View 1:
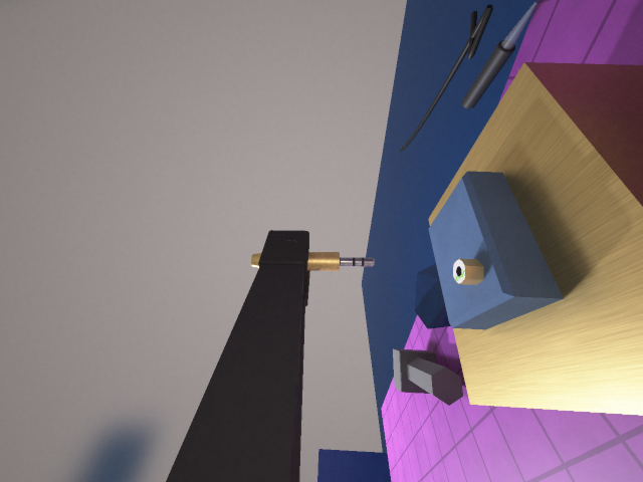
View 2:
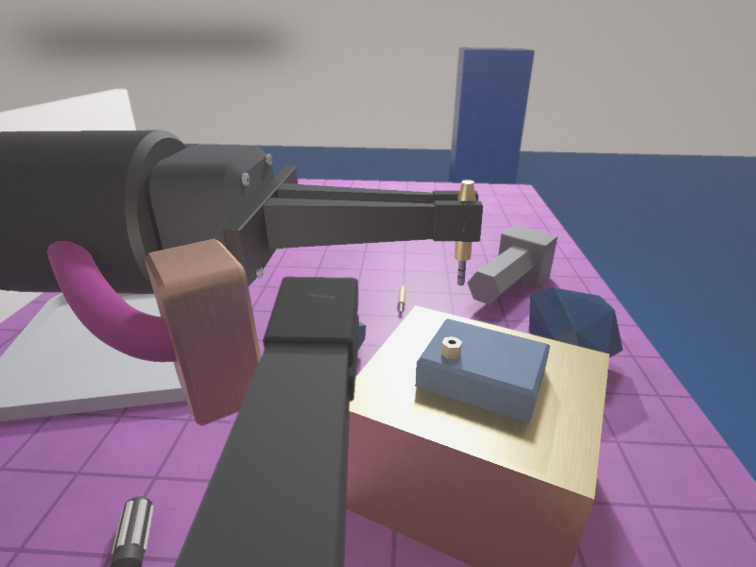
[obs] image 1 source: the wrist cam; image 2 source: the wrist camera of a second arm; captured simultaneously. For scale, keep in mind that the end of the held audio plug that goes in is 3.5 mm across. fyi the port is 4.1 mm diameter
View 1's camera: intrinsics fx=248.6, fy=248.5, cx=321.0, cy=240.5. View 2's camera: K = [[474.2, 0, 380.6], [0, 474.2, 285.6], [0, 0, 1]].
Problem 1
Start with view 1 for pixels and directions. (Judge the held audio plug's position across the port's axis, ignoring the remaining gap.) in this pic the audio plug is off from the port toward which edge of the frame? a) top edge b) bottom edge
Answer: a
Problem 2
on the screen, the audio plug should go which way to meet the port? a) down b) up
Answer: a
